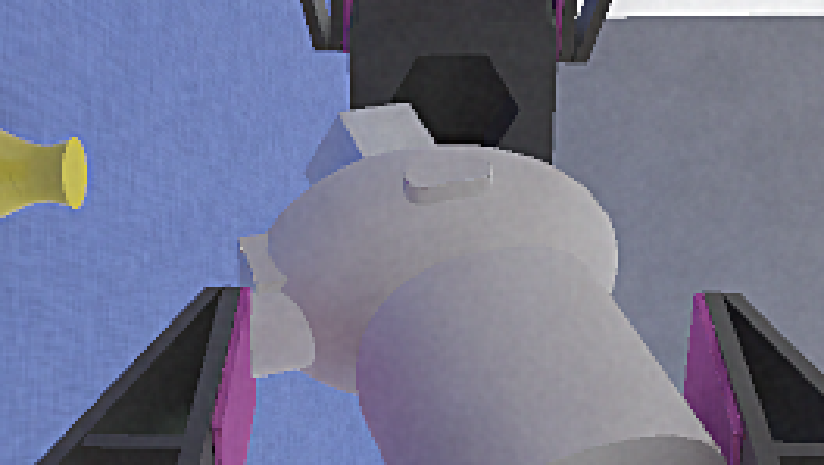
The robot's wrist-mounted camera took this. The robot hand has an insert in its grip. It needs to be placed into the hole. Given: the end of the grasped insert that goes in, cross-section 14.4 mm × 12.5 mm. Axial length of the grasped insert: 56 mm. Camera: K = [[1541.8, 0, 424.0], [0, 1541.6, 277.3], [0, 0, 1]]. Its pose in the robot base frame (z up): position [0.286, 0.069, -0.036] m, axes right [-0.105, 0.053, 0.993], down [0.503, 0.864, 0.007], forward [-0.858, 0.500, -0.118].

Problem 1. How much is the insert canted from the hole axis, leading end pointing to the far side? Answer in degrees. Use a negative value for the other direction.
-7
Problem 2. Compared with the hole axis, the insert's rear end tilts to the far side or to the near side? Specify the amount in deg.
7° to the far side
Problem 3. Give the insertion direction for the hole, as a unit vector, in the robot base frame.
[-1.00, 0.00, -0.10]
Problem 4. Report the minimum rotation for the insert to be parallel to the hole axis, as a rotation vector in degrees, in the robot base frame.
[1, 19, -9]
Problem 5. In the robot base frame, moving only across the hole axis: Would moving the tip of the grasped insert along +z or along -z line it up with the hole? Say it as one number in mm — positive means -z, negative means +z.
-8
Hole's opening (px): (452, 110)
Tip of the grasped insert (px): (371, 157)
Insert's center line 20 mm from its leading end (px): (436, 271)
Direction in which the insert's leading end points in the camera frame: [-0.33, -0.58, 0.75]
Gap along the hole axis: 12 mm
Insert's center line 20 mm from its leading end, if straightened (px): (362, 254)
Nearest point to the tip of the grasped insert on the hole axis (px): (453, 159)
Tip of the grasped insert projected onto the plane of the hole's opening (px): (375, 109)
